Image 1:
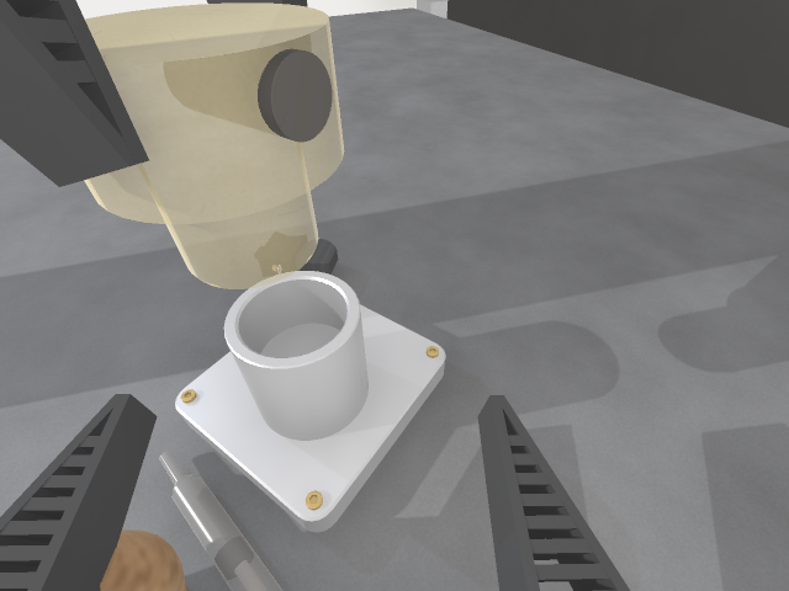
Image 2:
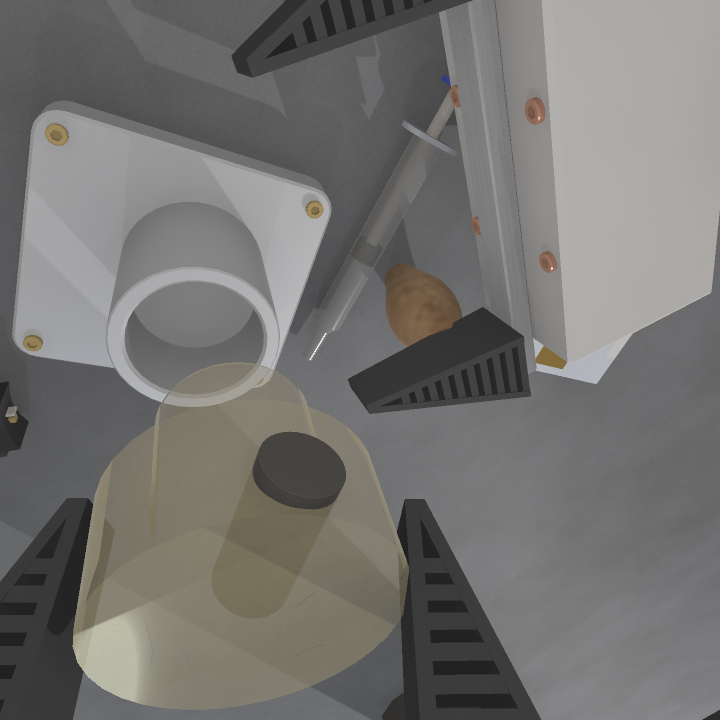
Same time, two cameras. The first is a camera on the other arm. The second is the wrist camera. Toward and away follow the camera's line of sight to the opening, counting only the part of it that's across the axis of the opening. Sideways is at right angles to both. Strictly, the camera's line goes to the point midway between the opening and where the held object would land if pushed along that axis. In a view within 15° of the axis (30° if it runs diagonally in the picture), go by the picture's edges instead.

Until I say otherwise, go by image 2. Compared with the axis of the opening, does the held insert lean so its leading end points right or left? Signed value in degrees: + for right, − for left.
0
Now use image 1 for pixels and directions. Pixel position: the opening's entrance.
[293, 312]
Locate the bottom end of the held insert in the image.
[255, 248]
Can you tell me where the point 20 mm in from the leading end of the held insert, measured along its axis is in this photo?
[227, 164]
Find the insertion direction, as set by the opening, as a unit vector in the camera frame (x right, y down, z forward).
[0.02, 0.72, 0.69]
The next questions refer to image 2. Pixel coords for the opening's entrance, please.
[196, 343]
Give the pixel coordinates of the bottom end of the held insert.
[234, 419]
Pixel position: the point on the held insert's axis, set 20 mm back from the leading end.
[242, 498]
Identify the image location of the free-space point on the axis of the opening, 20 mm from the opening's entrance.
[198, 397]
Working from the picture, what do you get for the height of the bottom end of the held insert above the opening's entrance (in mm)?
27.7
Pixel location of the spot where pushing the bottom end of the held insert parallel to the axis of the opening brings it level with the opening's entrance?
[225, 341]
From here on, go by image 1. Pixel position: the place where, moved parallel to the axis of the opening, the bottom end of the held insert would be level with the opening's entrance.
[281, 329]
